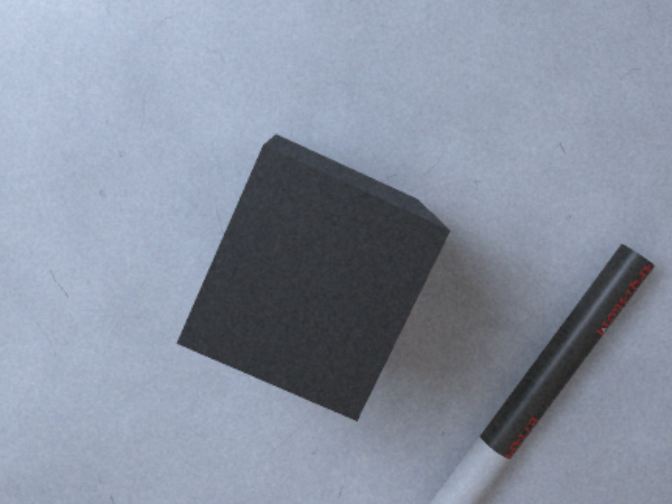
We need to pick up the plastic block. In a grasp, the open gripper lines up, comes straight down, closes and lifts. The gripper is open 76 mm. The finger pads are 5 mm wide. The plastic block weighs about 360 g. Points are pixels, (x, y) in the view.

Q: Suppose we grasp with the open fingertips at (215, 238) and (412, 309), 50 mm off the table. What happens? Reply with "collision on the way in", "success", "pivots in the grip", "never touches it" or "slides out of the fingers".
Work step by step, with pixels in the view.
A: Way in: clear.
The fingers overlap it by 40 mm from their tips.
Width at the pads: 64 mm
Once gripped, the pads press on it head-on.
Weight: about 360 g
Center of mass: (312, 262), 4 mm horizontally from the middle of where it's gripped
The pads can hold that.
Answer: success
